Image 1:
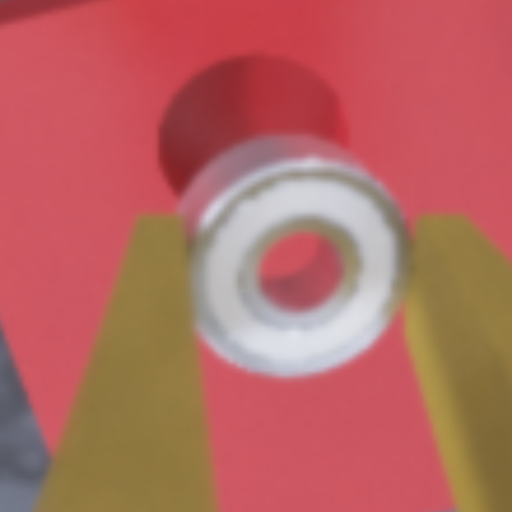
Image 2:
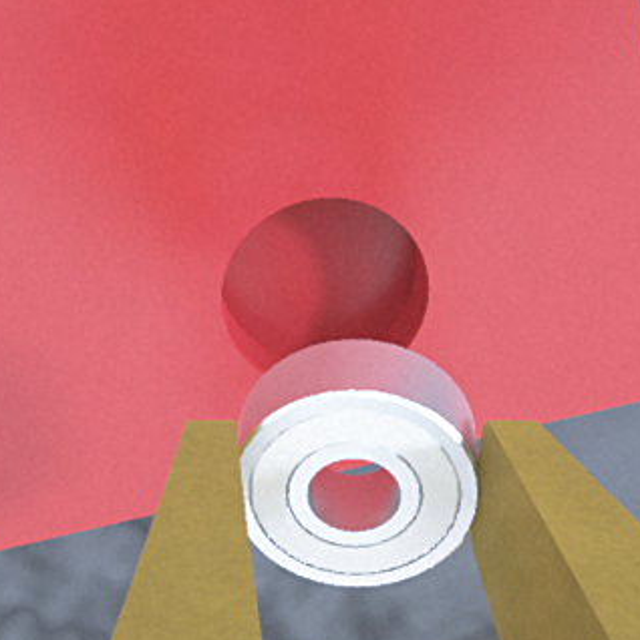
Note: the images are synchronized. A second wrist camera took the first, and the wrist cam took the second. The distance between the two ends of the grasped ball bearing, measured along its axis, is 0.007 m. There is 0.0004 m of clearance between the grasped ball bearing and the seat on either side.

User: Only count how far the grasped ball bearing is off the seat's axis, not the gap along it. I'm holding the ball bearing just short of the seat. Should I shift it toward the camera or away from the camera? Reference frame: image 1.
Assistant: I should shift it away from the camera.
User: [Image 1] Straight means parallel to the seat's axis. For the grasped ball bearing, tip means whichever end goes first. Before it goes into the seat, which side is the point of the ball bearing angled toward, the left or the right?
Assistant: It's angled toward the left.
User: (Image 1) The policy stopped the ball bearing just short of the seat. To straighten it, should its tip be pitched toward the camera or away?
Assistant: Its tip should be pitched toward the camera.
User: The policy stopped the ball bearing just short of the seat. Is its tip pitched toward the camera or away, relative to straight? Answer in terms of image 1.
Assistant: Its tip is pitched away from the camera.
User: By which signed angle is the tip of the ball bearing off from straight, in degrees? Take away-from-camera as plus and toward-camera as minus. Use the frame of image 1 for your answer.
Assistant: +6°
